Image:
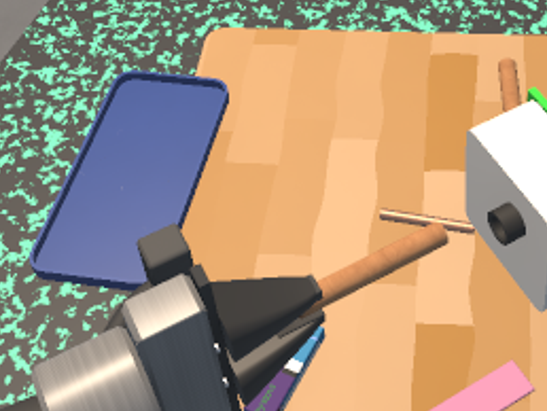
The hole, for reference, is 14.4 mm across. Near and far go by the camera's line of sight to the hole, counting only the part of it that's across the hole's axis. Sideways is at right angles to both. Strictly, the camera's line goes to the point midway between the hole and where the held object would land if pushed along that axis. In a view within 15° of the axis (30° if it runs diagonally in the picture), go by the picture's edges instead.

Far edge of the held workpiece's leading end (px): (438, 234)
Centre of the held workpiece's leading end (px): (442, 232)
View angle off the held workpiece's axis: 72°
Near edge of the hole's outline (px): (501, 226)
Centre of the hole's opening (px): (497, 228)
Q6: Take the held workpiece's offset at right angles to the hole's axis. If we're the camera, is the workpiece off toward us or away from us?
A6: away from us
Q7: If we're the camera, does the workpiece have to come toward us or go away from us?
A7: toward us
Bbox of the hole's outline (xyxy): [490, 216, 504, 240]
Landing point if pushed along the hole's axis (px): (480, 212)
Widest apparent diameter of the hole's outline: 26 px
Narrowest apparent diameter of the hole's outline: 9 px
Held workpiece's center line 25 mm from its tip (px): (404, 251)
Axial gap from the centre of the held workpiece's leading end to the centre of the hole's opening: 26.1 mm
